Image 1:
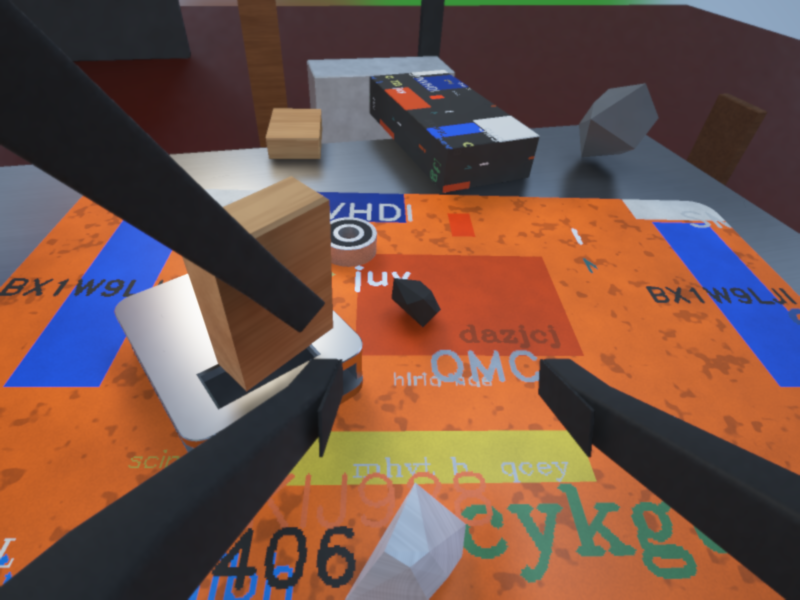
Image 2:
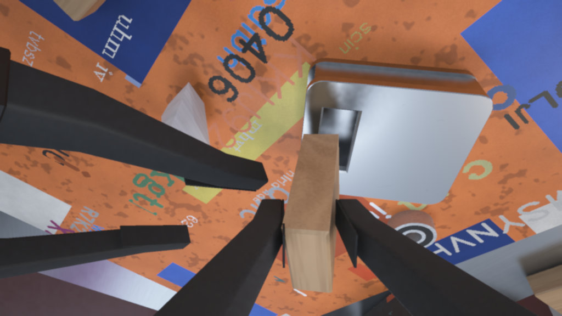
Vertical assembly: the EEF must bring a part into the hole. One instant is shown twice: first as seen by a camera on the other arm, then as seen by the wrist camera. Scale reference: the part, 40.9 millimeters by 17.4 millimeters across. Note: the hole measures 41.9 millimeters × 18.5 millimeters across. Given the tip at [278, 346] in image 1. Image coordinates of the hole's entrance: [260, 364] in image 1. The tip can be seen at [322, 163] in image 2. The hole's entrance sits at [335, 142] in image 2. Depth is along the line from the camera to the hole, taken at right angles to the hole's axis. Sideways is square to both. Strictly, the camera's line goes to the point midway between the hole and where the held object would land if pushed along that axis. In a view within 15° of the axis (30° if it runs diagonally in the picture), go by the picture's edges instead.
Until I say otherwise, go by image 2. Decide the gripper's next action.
Tilt the part's back end 4° right, pivoting on its tip. Roll it 9° clockwise, as seen from its back end. Shift the part 6.8 mm right and 5.5 mm to the near side. Then slide it straight in.

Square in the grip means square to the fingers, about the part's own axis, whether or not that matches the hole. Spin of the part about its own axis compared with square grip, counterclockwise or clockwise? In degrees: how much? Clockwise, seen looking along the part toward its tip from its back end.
7° counterclockwise
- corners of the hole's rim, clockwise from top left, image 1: [199, 374], [294, 327], [317, 353], [219, 406]
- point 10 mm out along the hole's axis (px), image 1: [256, 347]
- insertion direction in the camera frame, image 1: [-0.05, 0.74, 0.68]
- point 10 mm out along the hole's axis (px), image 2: [335, 154]
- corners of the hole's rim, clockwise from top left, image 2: [323, 108], [359, 112], [346, 172], [314, 168]
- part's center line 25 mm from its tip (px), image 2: [318, 197]
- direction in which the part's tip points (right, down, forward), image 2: [0.19, -0.63, 0.76]
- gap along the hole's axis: 11.7 mm
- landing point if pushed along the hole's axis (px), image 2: [323, 150]
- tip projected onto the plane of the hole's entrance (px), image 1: [282, 366]
